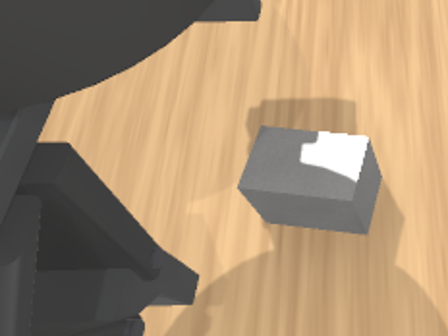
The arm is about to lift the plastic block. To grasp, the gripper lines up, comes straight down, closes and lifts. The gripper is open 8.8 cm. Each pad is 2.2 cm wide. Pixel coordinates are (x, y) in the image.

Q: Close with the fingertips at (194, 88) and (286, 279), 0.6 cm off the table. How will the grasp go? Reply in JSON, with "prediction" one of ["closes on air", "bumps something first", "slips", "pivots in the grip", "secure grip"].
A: {"prediction": "slips"}
